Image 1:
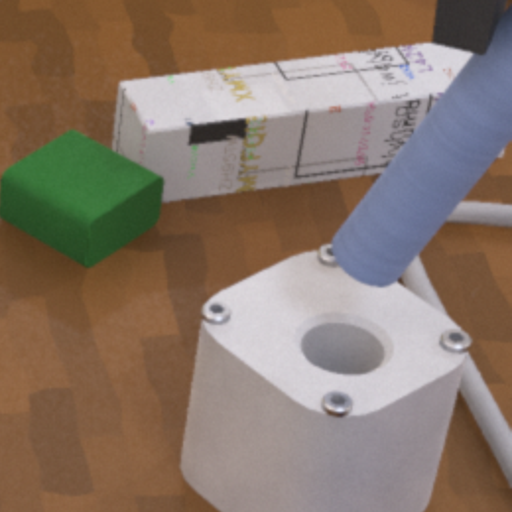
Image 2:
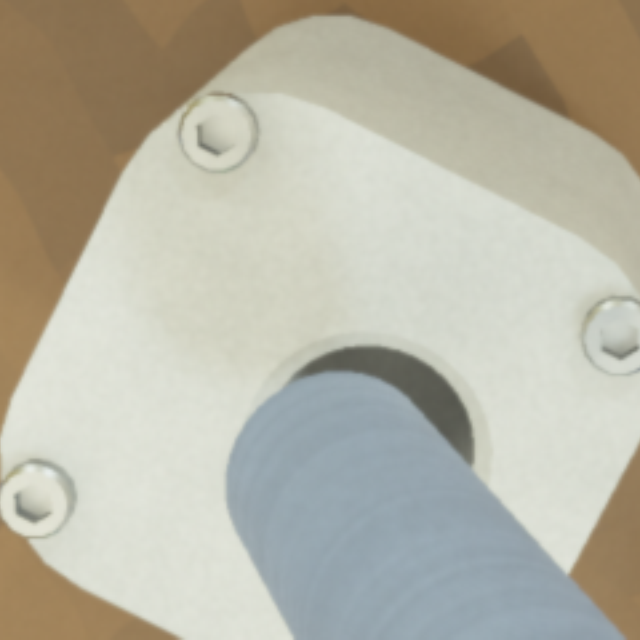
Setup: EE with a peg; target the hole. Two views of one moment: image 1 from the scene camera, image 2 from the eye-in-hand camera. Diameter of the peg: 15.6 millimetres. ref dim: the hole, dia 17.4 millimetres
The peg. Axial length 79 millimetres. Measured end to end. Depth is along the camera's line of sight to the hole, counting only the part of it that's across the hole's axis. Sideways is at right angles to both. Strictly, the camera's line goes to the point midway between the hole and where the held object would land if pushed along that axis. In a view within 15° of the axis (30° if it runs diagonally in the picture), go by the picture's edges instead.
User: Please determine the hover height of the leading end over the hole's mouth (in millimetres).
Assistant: 18.5

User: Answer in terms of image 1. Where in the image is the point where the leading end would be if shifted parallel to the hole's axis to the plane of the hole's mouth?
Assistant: (349, 329)

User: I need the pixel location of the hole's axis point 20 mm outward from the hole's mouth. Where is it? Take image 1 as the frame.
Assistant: (359, 268)

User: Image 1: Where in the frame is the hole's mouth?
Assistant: (343, 343)

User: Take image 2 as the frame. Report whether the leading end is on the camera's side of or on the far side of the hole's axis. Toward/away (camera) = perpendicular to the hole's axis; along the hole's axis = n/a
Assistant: Camera's side

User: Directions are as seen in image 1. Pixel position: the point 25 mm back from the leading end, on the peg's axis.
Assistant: (427, 179)

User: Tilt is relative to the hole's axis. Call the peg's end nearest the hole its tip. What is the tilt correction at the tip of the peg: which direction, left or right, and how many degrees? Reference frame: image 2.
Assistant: Right, 19°

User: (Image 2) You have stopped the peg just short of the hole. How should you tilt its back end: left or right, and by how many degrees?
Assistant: Left, 19°

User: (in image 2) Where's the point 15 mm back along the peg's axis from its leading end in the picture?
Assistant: (379, 544)

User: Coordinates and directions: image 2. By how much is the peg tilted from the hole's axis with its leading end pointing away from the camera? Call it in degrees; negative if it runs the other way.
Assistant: 9

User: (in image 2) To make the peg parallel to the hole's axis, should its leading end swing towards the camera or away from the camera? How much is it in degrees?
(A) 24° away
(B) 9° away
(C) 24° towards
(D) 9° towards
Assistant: D

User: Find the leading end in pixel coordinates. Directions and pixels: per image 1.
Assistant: (363, 260)

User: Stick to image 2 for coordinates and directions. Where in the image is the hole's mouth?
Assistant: (366, 454)

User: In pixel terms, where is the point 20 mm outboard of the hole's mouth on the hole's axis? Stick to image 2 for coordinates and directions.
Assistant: (332, 547)

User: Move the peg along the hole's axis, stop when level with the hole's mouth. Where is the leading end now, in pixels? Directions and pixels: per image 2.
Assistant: (361, 394)

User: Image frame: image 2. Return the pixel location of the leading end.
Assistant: (329, 473)

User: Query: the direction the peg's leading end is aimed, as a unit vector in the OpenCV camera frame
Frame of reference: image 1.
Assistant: [-0.29, 0.59, 0.75]

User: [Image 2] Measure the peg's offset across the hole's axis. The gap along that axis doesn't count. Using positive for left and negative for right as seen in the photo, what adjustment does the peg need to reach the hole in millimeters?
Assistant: -2.1 mm

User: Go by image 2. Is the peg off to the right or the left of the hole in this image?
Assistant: The left

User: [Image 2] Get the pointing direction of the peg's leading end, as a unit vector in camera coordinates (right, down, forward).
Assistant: [-0.32, -0.11, 0.94]
